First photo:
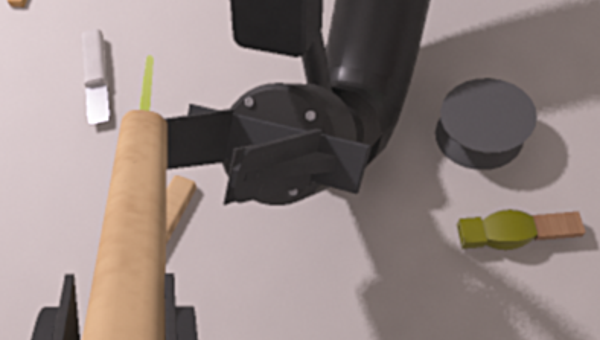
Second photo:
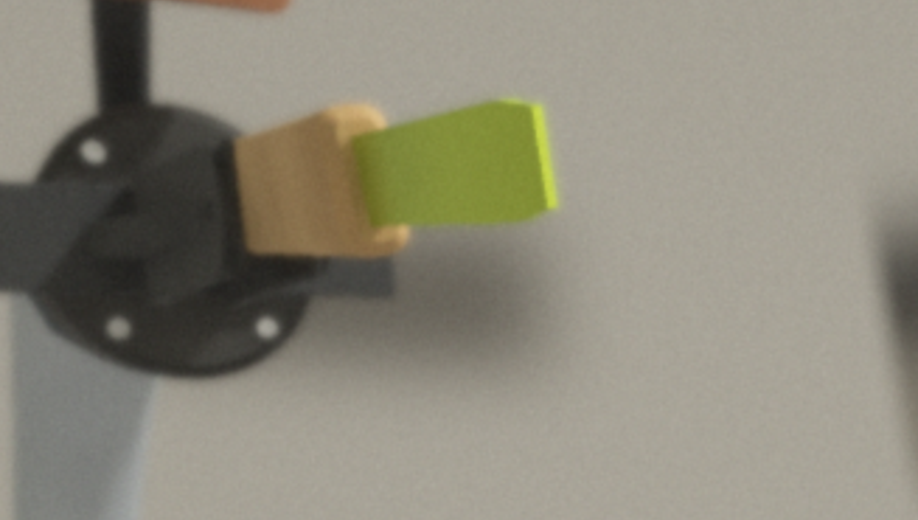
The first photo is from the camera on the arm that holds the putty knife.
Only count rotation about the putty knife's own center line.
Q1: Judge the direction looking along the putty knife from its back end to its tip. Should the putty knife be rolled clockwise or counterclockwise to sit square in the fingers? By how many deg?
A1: 9.1° counterclockwise
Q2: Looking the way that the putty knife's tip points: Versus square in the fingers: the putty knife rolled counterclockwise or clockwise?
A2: Clockwise
